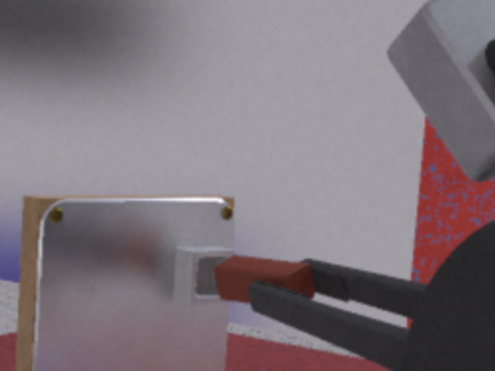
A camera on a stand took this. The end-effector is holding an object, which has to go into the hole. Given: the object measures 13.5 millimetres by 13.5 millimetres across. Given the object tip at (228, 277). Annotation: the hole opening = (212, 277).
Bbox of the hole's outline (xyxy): [196, 257, 228, 296]
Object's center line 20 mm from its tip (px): (269, 282)
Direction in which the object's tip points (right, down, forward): [-0.68, -0.10, 0.72]
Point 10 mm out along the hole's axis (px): (229, 281)
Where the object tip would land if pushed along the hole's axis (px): (212, 273)
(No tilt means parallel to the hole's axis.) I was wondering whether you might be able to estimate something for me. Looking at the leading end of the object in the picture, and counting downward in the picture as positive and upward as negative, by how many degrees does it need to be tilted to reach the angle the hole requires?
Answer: -4°
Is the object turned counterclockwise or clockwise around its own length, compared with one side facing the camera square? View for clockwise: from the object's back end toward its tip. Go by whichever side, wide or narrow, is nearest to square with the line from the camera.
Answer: Counterclockwise
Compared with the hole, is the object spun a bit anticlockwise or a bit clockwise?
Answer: anticlockwise
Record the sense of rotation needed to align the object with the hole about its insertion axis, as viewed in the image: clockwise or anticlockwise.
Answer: clockwise
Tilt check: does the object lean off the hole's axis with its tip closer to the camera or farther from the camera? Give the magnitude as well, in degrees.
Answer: 6° closer
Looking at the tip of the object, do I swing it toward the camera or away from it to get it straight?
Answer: Away
